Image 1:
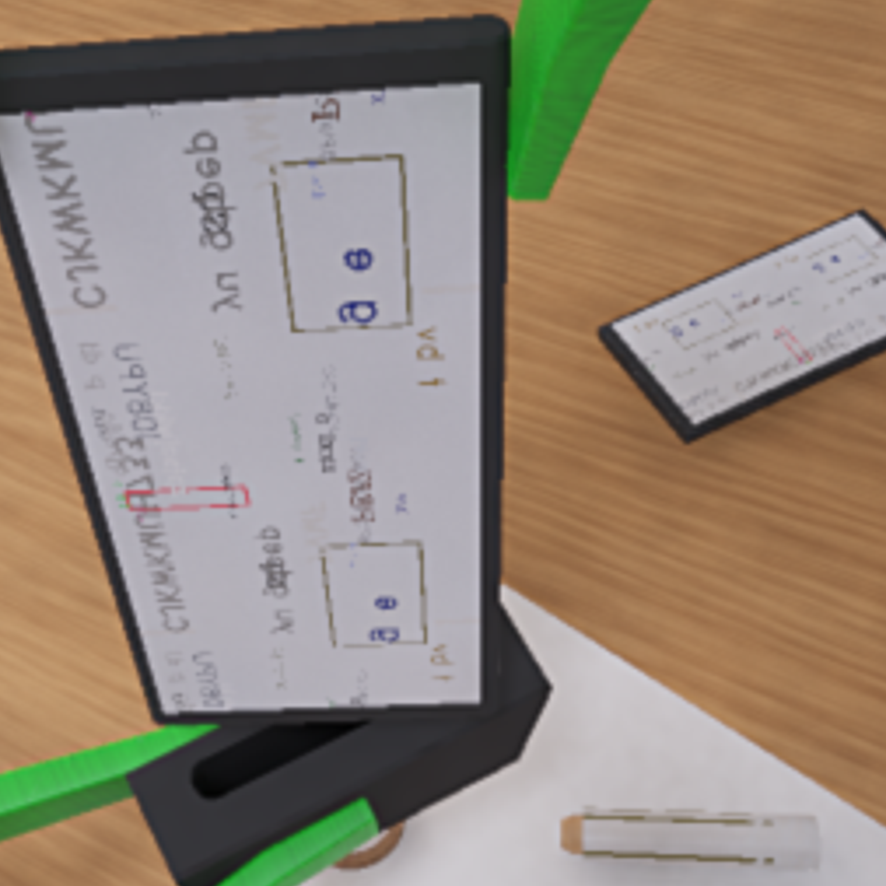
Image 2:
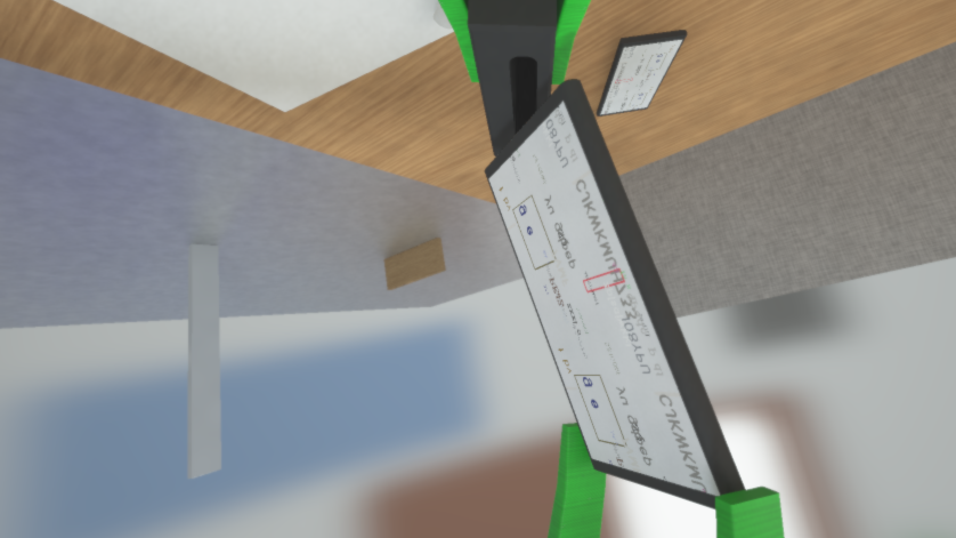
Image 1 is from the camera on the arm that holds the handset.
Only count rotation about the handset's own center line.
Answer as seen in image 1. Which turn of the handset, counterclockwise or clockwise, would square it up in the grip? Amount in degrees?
2° counterclockwise
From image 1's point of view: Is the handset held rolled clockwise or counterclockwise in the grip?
clockwise
